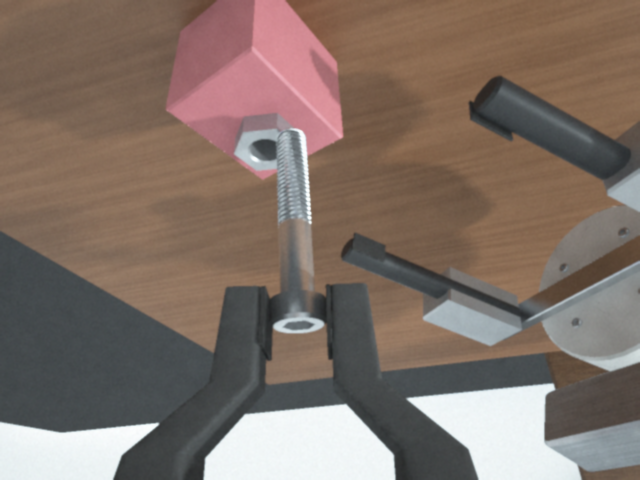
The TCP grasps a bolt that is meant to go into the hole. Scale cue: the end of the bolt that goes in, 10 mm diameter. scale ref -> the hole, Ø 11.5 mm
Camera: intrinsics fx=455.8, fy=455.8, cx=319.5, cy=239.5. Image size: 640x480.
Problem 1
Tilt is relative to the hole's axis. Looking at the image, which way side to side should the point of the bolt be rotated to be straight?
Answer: Right
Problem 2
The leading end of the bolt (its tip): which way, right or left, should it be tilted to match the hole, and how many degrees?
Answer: Right, 1.6°
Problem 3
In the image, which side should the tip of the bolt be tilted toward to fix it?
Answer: Right
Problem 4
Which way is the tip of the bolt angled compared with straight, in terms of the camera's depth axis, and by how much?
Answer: Toward the camera, 2.8°
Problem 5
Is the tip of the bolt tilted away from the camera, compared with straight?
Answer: No
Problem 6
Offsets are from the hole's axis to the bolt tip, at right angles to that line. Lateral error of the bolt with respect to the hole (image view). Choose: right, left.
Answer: Right
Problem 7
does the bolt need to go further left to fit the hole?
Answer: yes
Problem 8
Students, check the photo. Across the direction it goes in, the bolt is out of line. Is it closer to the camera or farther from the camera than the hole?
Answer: Closer
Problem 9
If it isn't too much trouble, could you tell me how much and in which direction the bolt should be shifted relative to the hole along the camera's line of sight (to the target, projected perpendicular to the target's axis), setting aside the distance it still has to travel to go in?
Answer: 10.3 mm away from the camera
